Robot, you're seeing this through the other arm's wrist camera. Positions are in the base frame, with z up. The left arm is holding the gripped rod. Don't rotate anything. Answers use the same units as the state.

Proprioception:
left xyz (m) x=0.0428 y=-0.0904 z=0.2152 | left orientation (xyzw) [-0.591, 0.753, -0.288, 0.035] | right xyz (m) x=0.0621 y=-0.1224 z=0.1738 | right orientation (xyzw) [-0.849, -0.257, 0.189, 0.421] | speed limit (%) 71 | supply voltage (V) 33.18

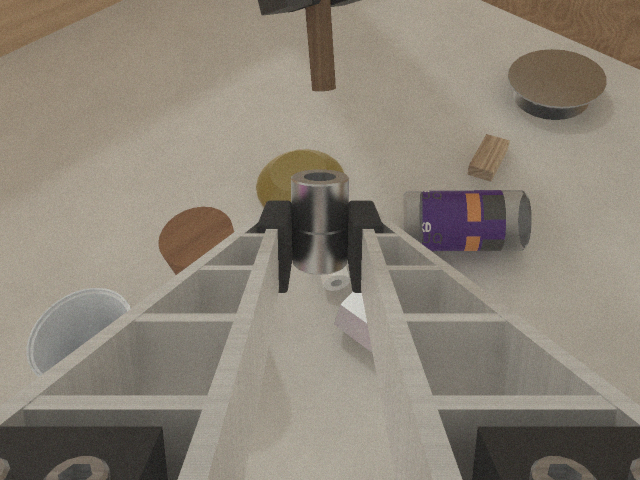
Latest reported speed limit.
71%
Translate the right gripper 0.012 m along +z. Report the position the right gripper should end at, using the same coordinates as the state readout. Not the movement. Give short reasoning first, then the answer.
Now at x=0.0621 y=-0.1224 z=0.1738
Move by x=0.0000 y=0.0000 z=0.0120
x: 0.0621 + 0.0000 = 0.0621
y: -0.1224 + 0.0000 = -0.1224
z: 0.1738 + 0.0120 = 0.1858
Final answer: x=0.0621 y=-0.1224 z=0.1858
